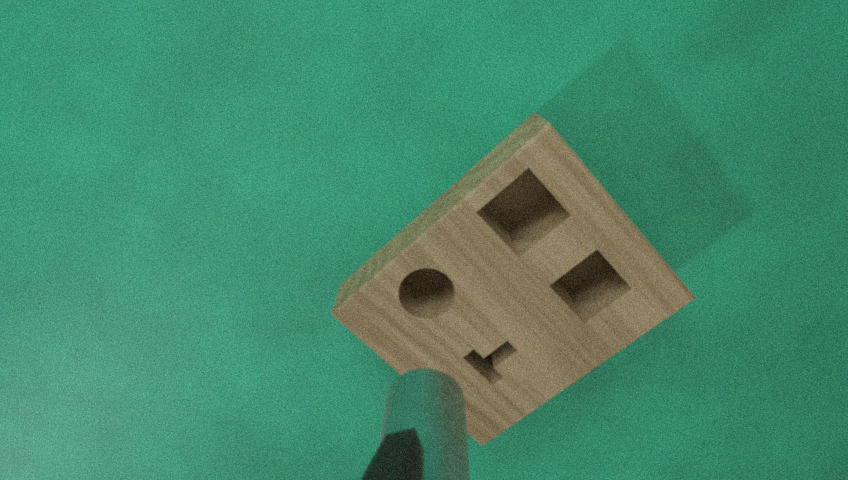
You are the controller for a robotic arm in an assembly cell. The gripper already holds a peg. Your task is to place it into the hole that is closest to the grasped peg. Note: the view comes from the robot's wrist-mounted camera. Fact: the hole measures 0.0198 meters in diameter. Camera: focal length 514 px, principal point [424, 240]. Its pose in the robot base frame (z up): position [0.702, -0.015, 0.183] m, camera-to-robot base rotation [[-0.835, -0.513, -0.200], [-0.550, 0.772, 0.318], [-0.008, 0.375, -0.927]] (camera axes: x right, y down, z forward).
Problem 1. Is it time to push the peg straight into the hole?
Yes. It's lined up and straight, so slide it straight in.
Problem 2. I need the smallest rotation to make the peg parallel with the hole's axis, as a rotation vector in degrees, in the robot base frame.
[0, -1, 0]
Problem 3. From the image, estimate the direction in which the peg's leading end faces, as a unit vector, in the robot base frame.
[-0.02, -0.01, -1.00]
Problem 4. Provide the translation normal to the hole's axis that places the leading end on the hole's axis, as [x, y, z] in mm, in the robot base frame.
[-0.1, -0.1, 0.0]
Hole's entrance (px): [426, 293]
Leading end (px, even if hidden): [425, 396]
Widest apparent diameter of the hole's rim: 57 px
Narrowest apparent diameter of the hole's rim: 50 px
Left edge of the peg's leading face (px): [393, 395]
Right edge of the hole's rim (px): [455, 294]
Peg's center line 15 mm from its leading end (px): [423, 440]
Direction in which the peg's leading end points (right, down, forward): [0.03, -0.37, 0.93]
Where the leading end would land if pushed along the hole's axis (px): [426, 294]
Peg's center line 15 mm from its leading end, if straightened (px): [425, 440]
